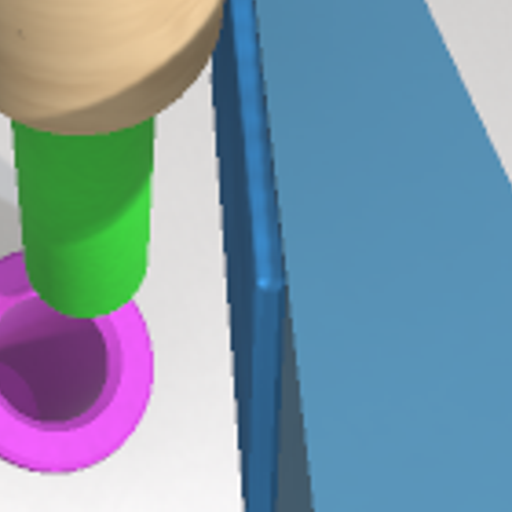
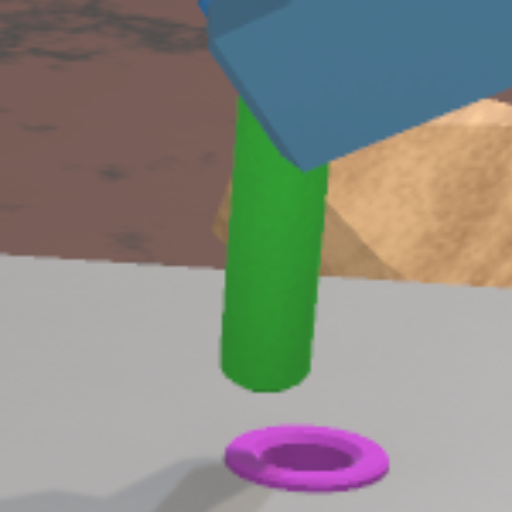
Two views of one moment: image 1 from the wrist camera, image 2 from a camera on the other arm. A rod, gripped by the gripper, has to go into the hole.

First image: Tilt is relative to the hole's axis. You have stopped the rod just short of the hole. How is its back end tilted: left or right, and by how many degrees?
Left, 18°
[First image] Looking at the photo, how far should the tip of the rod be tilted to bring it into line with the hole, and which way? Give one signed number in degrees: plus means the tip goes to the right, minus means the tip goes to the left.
-18°
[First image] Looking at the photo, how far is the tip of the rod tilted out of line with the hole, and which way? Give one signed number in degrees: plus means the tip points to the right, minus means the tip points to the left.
18°
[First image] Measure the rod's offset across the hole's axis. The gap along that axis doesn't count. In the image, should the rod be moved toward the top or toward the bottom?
Bottom
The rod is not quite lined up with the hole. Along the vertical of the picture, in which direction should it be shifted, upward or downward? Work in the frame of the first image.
Downward
